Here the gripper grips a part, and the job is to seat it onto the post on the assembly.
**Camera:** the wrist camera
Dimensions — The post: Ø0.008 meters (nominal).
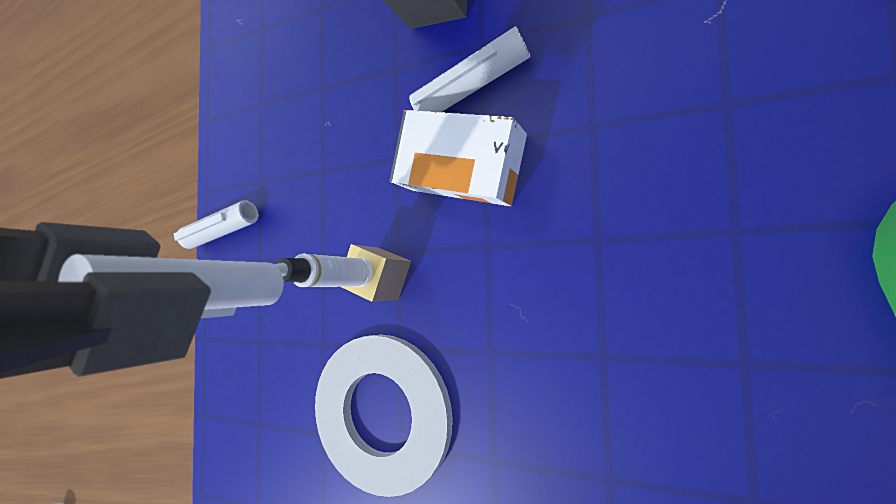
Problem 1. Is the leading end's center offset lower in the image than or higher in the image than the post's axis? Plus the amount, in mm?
lower, 4.2 mm

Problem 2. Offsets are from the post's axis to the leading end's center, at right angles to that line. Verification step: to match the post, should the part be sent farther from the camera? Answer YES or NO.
YES

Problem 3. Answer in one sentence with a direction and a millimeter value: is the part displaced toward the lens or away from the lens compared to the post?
It is displaced 3.1 mm toward the lens.
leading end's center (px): (268, 283)
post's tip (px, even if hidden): (269, 269)
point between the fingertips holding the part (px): (164, 291)
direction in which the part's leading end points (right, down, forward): [0.42, 0.05, 0.91]
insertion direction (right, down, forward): [0.43, 0.05, 0.90]
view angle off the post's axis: 46 deg
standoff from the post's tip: 3.2 mm
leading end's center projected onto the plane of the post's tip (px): (276, 283)
